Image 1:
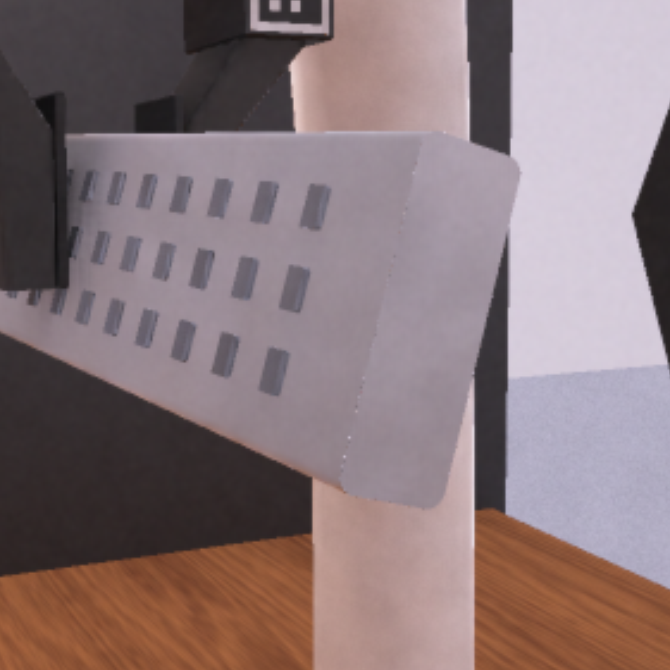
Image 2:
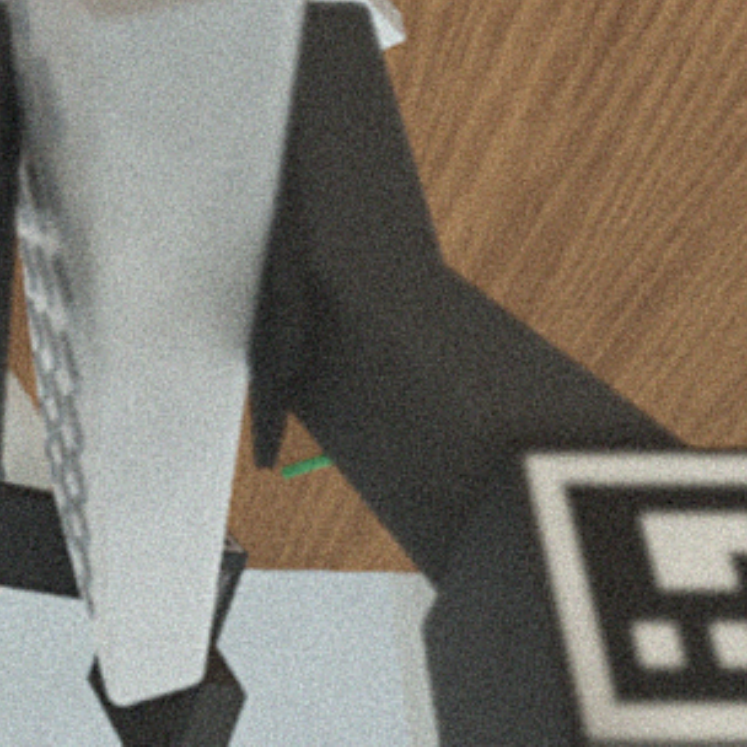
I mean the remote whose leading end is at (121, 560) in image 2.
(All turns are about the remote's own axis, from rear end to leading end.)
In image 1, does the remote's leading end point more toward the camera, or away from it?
Toward

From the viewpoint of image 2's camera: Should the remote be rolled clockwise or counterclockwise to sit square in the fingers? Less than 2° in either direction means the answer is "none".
Clockwise
